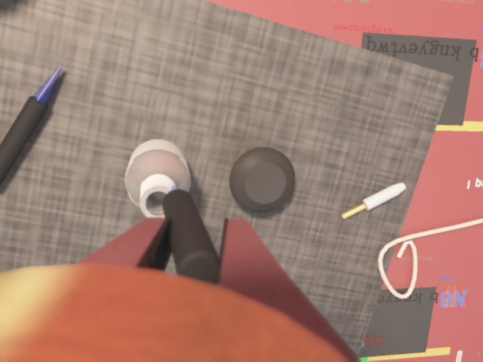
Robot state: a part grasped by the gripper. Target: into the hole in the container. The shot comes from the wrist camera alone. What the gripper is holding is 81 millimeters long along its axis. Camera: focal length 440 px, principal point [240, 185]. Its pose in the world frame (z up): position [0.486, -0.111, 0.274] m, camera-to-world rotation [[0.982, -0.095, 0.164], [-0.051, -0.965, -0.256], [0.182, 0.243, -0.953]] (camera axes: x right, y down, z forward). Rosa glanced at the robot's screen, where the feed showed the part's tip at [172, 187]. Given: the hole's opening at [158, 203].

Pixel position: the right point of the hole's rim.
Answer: [171, 203]
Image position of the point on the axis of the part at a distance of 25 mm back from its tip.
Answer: [178, 205]
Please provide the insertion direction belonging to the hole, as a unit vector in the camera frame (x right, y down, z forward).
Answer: [-0.18, -0.24, 0.95]
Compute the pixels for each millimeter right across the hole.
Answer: 2.3
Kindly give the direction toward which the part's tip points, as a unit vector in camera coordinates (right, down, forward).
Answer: [-0.23, -0.25, 0.94]
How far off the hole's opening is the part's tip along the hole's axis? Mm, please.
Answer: 16.4 mm
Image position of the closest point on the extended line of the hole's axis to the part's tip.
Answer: [158, 214]
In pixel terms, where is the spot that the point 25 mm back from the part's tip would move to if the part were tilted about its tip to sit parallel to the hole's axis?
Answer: [174, 204]
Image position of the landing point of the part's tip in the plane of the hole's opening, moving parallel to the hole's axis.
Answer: [171, 178]
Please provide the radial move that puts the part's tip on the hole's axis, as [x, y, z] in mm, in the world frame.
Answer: [-6.6, -11.2, 0.0]
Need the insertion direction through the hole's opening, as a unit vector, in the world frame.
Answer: [0.00, 0.00, -1.00]
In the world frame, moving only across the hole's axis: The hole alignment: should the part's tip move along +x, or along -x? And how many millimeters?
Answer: -x, 6.6 mm
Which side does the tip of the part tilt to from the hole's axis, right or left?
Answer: Left
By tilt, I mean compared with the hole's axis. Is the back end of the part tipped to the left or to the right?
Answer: right
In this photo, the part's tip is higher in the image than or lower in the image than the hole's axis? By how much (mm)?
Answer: Higher, 11.6 mm
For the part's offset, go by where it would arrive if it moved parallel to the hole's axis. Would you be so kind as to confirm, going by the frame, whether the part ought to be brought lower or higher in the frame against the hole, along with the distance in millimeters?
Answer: Lower, 11.6 mm
